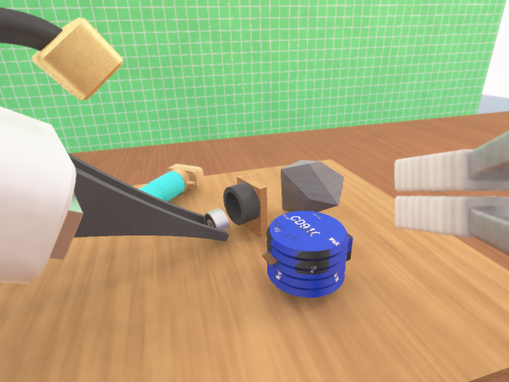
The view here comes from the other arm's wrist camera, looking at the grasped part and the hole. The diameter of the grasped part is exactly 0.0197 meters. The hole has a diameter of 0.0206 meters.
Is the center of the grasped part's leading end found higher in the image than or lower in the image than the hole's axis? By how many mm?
lower, 7.5 mm
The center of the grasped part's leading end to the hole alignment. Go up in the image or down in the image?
up
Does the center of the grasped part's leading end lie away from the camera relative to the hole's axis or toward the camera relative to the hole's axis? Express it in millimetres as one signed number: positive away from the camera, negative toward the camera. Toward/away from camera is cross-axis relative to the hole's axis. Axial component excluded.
7.2
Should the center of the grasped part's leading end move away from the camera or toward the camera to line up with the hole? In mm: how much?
toward, 7.2 mm
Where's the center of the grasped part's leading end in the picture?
(222, 221)
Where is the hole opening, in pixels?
(233, 206)
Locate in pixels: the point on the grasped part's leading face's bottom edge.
(227, 234)
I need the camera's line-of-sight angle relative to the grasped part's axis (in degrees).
68°
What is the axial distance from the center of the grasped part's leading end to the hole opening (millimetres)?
8.1 mm
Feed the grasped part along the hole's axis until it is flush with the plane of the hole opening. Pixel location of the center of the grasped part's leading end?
(232, 217)
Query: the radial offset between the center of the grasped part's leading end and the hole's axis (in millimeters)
10.4 mm
